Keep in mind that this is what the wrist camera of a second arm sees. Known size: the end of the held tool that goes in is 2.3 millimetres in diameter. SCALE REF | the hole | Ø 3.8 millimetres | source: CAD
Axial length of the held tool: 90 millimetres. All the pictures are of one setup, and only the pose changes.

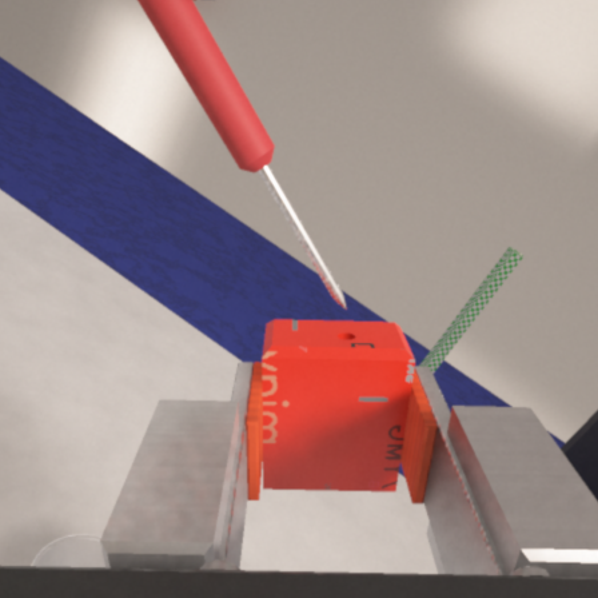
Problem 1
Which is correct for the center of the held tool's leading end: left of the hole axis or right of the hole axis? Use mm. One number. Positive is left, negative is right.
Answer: 1
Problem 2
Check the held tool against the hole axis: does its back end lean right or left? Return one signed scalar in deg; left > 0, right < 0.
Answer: 32
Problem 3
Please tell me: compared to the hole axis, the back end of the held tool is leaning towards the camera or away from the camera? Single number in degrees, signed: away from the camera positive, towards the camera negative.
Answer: -4
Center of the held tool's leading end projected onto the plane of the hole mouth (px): [344, 330]
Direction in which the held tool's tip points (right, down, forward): [0.52, 0.74, 0.43]

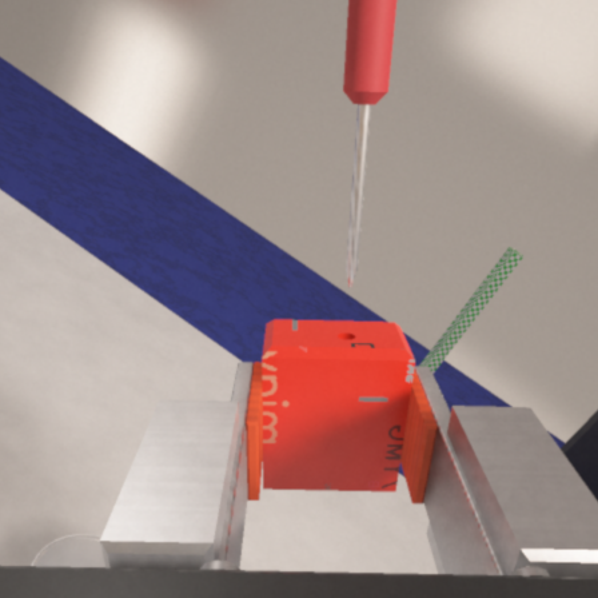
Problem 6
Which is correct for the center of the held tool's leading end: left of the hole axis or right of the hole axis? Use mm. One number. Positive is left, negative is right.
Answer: 0
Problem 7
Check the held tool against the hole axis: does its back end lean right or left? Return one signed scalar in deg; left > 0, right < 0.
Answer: 0
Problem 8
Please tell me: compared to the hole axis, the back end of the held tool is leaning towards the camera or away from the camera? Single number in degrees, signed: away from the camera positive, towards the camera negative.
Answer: 0
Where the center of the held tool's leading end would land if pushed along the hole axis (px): [346, 336]
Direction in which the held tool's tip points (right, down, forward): [-0.02, 0.87, 0.49]

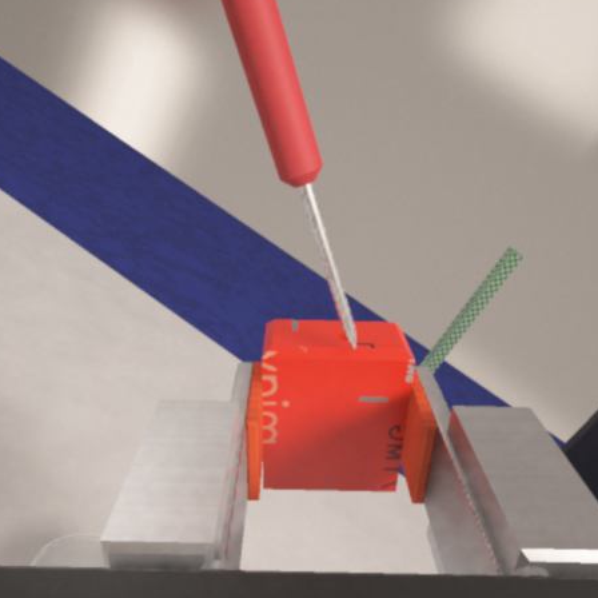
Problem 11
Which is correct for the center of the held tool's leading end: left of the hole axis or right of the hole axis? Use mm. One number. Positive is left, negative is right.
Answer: -2
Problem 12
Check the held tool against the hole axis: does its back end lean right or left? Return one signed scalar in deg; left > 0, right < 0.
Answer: 20
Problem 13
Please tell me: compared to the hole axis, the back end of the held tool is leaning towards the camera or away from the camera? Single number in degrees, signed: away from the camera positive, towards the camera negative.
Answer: -3
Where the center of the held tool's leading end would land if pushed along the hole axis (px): [355, 352]
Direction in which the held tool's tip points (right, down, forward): [0.32, 0.82, 0.47]

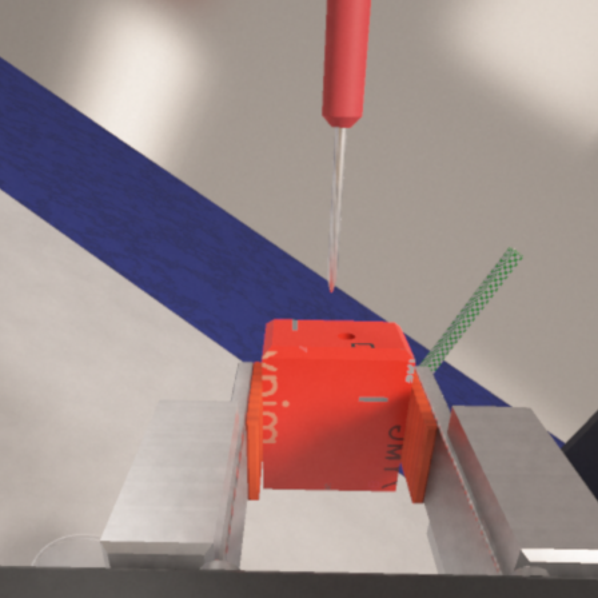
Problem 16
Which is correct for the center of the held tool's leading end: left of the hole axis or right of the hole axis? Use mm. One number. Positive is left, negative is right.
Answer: 4
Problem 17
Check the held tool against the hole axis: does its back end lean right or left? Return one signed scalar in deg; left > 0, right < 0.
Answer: 0
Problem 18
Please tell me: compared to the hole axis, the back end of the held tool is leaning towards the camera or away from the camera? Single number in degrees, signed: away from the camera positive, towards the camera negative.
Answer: 0
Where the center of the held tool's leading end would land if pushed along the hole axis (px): [329, 320]
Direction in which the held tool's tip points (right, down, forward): [-0.02, 0.87, 0.49]

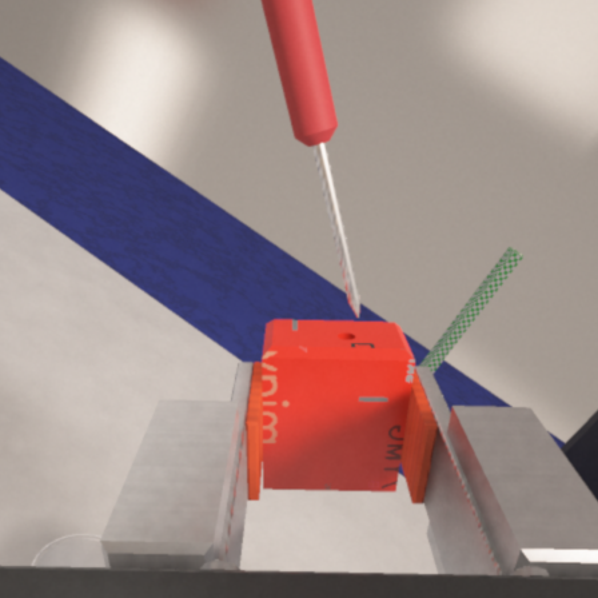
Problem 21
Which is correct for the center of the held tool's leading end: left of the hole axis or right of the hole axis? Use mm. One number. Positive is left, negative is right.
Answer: -2
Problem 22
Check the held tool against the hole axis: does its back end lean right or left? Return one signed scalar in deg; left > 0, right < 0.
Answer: 17
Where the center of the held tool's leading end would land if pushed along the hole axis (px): [355, 344]
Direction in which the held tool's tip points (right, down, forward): [0.26, 0.85, 0.45]

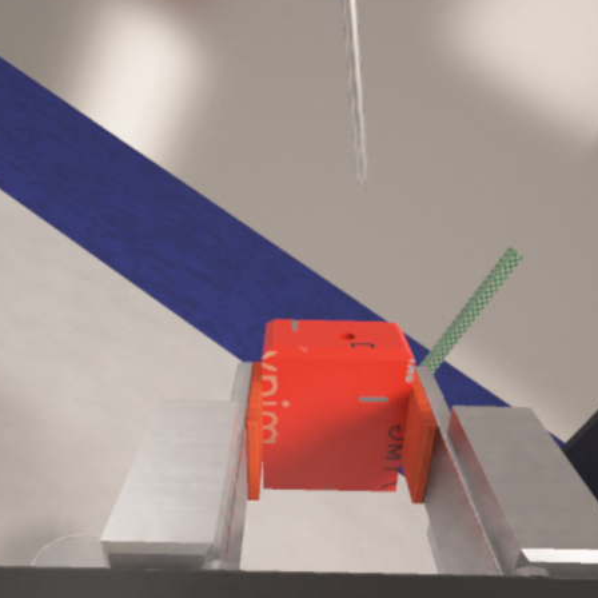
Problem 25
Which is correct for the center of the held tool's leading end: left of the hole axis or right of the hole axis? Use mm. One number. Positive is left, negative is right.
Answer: -1
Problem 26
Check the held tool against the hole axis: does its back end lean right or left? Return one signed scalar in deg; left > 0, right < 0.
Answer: 9
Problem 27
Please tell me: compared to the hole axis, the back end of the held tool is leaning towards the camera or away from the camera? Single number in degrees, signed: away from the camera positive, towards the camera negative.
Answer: -8
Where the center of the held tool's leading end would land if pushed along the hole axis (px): [351, 337]
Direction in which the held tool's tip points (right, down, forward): [0.15, 0.79, 0.59]

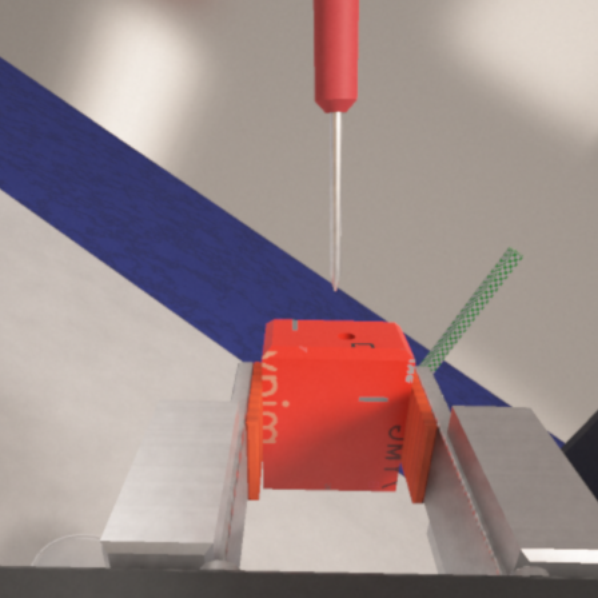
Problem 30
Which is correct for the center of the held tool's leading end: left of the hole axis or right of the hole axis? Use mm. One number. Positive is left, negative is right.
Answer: 3
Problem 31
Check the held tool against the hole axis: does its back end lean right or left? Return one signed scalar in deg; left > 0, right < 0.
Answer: 4
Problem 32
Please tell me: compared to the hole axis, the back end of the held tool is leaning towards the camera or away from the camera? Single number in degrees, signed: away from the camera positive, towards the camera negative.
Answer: 5
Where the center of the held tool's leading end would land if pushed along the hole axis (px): [332, 332]
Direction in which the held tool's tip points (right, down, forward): [0.03, 0.91, 0.42]

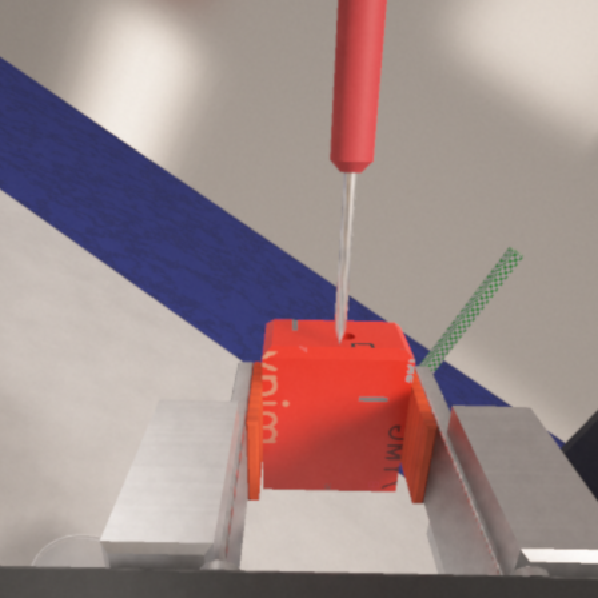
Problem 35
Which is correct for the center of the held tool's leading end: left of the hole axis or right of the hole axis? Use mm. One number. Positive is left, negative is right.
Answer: 1
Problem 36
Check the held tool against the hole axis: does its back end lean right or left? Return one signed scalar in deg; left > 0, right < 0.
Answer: 0
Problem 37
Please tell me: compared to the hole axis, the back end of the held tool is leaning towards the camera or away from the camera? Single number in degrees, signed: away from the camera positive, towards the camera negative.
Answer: 3
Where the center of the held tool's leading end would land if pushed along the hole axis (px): [339, 345]
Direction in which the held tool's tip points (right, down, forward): [-0.02, 0.89, 0.45]
